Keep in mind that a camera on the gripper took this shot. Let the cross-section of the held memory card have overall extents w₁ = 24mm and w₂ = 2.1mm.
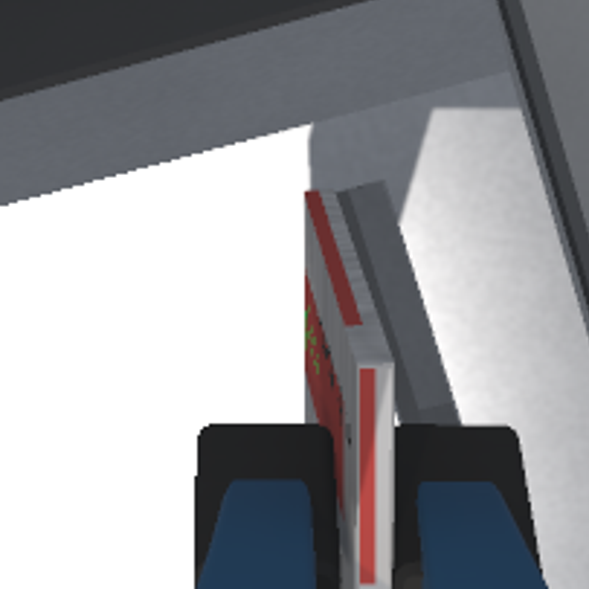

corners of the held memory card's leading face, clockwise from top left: (302, 188), (333, 188), (333, 530), (302, 531)
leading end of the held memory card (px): (318, 361)

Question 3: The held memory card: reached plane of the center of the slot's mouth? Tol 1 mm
no

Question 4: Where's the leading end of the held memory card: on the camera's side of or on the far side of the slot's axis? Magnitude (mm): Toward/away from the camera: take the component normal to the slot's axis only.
2.5 mm to the camera's side

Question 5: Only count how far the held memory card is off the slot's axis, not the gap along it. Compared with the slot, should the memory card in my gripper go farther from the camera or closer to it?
It should go farther from the camera.
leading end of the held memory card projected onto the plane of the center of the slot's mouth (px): (316, 323)
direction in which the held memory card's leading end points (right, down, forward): [-0.05, -0.14, 0.99]
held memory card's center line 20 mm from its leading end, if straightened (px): (327, 538)
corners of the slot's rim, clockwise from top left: (328, 197), (382, 182), (481, 497), (430, 509)
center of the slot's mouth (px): (406, 349)
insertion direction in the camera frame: [0.02, -0.32, 0.95]
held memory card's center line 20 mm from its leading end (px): (351, 483)

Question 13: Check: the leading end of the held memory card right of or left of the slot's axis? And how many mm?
6.1 mm left

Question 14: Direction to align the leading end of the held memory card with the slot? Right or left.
right

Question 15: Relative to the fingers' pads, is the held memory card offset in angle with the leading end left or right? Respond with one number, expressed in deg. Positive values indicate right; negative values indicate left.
-4

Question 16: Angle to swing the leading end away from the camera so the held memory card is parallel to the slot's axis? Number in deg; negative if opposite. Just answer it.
-10

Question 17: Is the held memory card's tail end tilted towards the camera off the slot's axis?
yes

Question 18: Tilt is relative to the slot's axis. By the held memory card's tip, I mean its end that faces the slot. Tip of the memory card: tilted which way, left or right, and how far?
5° to the left

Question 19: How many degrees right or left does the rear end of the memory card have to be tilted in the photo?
5° left.

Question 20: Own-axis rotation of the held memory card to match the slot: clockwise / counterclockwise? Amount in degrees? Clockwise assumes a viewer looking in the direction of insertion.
17 deg counterclockwise

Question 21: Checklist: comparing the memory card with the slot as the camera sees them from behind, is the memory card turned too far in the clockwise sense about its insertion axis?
Yes
